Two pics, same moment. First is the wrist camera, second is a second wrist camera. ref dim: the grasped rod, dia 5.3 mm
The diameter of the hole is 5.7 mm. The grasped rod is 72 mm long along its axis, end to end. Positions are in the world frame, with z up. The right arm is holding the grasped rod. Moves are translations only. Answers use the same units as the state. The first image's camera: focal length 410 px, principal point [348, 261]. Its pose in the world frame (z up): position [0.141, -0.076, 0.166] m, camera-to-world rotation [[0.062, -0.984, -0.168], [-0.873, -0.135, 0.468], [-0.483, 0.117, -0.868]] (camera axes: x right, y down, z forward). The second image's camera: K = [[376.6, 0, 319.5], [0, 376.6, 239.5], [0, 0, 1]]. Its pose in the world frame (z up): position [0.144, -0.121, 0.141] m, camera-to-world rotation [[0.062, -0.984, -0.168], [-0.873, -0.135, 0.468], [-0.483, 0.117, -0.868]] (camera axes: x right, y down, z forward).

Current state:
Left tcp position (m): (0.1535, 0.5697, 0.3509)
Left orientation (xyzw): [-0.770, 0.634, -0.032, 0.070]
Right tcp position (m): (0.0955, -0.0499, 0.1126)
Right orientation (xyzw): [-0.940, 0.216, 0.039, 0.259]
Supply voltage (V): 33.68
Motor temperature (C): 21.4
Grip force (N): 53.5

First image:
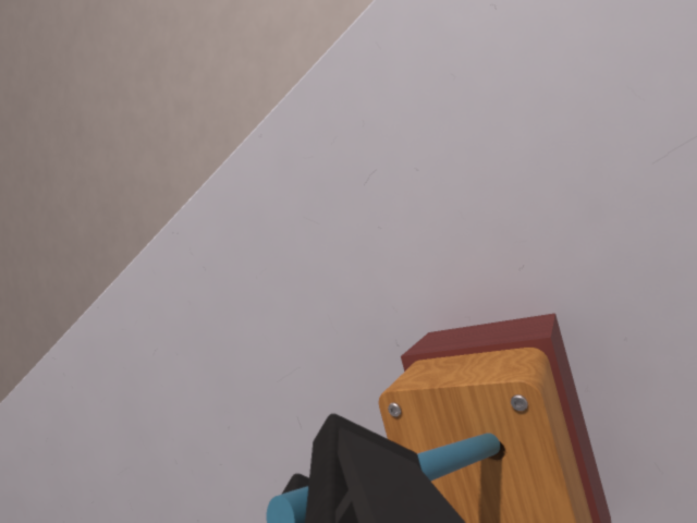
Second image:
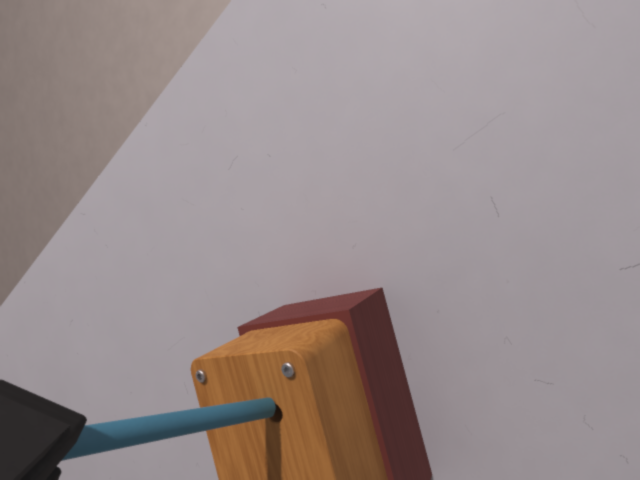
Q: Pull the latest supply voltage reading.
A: 33.68 V
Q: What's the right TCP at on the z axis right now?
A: 0.1126 m
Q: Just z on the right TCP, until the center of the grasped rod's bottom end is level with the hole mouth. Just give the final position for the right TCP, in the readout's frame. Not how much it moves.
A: (0.0955, -0.0499, 0.1115)
